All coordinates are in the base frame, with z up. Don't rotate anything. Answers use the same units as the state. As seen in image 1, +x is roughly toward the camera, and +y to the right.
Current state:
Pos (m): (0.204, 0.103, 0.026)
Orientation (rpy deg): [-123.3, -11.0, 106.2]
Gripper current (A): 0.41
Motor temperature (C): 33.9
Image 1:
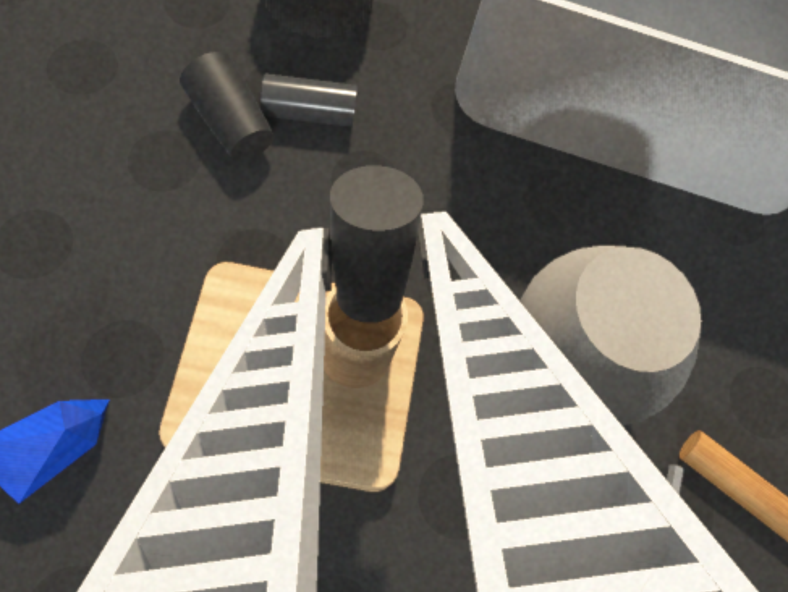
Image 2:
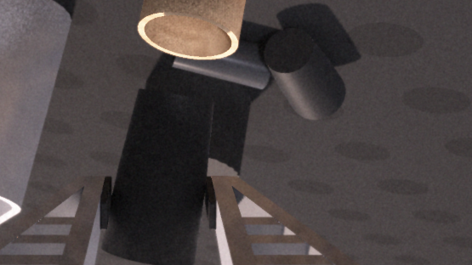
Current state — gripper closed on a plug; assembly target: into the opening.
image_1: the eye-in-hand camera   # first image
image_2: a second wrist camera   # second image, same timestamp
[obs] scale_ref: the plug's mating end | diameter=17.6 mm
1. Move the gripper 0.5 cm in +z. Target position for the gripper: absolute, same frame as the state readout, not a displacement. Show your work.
Now at (0.204, 0.103, 0.026)
Move by (0.000, 0.000, 0.005)
x: 0.204 + 0.000 = 0.204
y: 0.103 + 0.000 = 0.103
z: 0.026 + 0.005 = 0.031
Answer: (0.204, 0.103, 0.031)

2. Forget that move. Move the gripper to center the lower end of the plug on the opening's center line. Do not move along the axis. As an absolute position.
(0.204, 0.103, 0.026)
